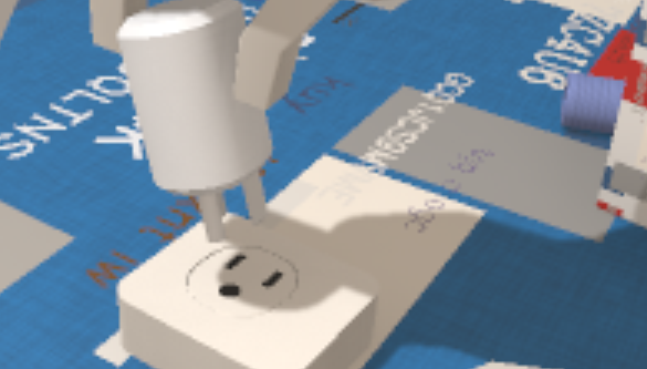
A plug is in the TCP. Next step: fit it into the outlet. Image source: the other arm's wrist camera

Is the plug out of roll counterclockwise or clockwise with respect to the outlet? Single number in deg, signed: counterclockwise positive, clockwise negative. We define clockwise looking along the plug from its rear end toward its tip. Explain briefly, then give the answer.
Across its tip, its midline runs from [206, 228] to [253, 230]
Matched to the outlet, that would run from [208, 226] to [251, 231]
So it's rolled about 7° counterclockwise
Final answer: 7

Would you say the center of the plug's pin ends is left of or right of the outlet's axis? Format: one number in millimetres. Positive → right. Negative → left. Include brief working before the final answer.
Tip at [229, 229], outlet at [242, 279]
Gap along the axis ≈ 19.1 mm
Pushed straight in, it lands at [228, 287]
Its miss has a component of 14.1 px left
Scale that way ≈ 3.76 px/mm
Offset = 14.1 / 3.76 = 3.8 mm
Final answer: -3.8

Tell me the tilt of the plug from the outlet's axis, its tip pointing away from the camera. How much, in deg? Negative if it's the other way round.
-12

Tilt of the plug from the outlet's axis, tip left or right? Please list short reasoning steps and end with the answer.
Tip at [229, 229]
50 mm back along its center line: [184, 40]
If it were straight, that would be at [234, 50]
The difference has a component of 51.6 px left
At about 4.28 px/mm, that's 51.6 / 4.28 = 12.1 mm
Its rear end leans asin(12.1 / 50) = 14° that way, so its tip points right
Final answer: right
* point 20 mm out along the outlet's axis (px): [244, 218]
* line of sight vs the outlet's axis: 51 degrees
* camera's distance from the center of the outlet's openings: 26.7 cm
